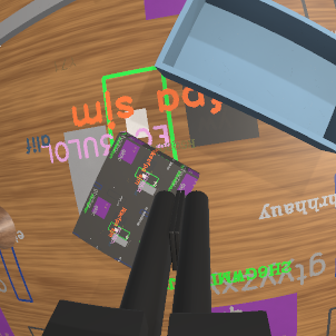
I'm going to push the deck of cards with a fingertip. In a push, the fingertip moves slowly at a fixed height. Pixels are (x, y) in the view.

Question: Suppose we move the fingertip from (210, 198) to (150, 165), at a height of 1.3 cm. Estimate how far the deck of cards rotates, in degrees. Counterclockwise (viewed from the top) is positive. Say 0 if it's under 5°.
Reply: 37
